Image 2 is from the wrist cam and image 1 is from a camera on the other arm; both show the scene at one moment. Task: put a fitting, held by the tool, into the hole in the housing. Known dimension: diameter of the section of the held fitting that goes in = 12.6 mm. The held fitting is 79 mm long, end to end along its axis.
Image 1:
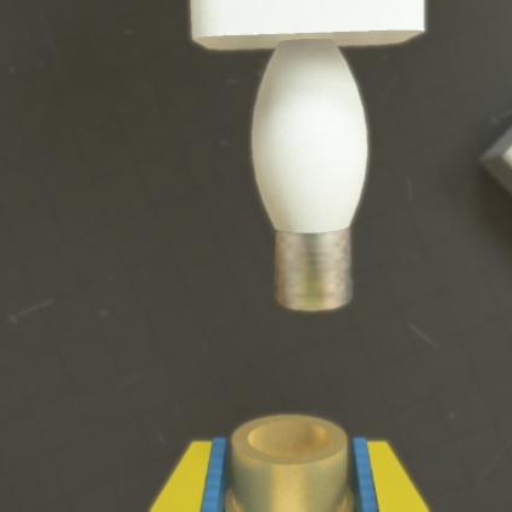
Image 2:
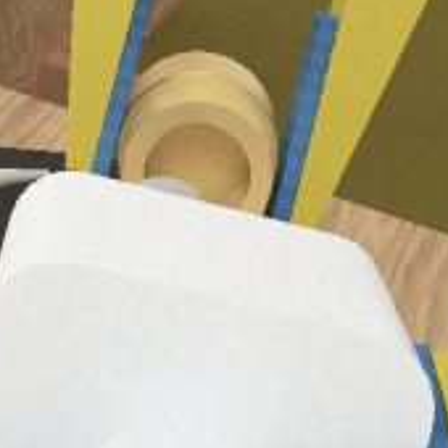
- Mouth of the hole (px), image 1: (289, 437)
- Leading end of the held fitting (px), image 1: (313, 300)
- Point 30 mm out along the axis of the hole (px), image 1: (289, 259)
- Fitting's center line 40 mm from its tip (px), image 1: (306, 53)
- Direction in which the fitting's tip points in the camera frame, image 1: [0.03, 0.99, 0.12]
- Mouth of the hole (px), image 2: (197, 175)
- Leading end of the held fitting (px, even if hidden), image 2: (160, 230)
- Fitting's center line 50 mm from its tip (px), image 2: (168, 413)
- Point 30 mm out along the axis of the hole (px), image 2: (196, 252)
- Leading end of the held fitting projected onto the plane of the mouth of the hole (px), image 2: (165, 173)
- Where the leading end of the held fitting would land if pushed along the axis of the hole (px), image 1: (313, 435)

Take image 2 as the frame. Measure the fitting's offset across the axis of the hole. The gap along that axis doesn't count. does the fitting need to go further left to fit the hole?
no

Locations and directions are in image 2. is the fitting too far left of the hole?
yes

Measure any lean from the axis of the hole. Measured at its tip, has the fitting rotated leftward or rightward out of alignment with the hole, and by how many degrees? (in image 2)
Leftward, 2°

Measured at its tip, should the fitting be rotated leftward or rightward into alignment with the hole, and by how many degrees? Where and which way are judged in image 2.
Rightward, 2°

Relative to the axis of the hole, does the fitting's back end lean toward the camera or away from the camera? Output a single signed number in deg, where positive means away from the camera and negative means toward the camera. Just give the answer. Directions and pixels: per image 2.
-1

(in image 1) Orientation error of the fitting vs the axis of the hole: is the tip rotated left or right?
Right

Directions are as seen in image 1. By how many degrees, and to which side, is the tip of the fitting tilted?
2° to the right

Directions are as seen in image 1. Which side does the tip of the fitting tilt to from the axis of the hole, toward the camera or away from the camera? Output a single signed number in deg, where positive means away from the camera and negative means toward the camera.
1
